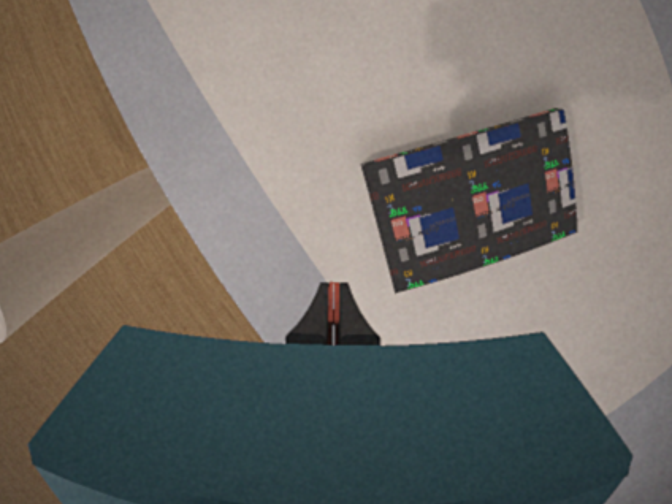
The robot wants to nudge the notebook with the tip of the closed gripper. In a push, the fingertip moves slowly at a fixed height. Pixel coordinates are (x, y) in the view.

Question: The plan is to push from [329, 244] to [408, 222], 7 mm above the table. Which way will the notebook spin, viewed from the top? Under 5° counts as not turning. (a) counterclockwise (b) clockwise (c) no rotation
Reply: c
